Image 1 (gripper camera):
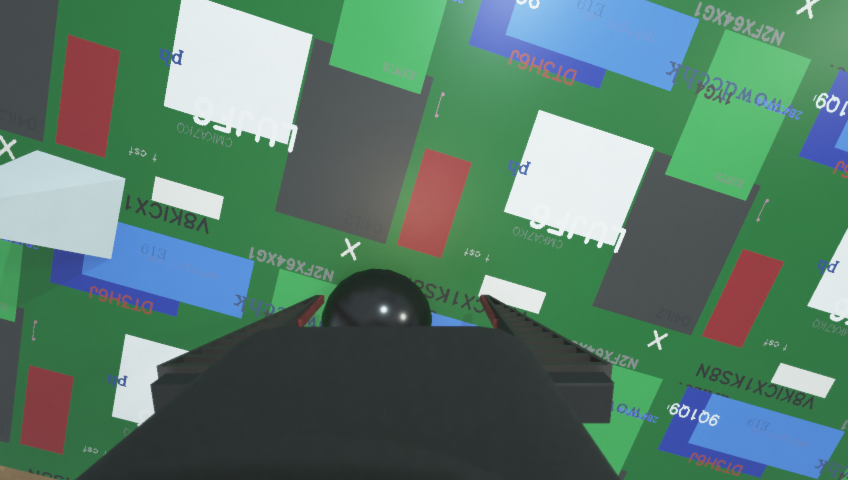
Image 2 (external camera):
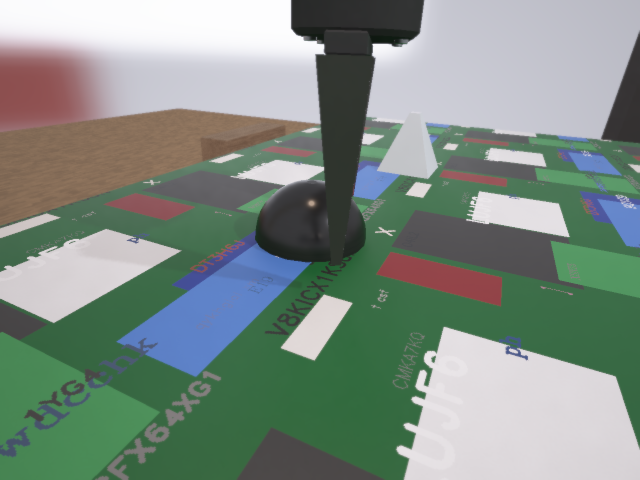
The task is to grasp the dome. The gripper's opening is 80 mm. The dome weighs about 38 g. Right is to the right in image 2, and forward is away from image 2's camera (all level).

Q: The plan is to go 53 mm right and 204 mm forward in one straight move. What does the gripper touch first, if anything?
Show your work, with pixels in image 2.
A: Path of the gripper's tip: (344, 222) to (386, 142)
Height above the table: 16 mm to 16 mm
After 43 mm, a finger hits the dome at (351, 219).
Answer: The dome
